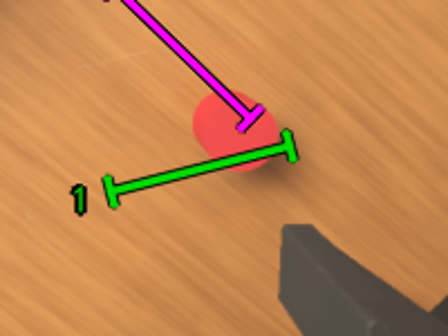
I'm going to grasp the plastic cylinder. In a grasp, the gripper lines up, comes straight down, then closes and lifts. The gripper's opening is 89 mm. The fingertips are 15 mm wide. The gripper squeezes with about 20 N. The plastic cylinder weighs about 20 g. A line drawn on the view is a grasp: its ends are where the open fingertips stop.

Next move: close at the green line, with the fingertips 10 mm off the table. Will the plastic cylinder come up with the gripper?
No.
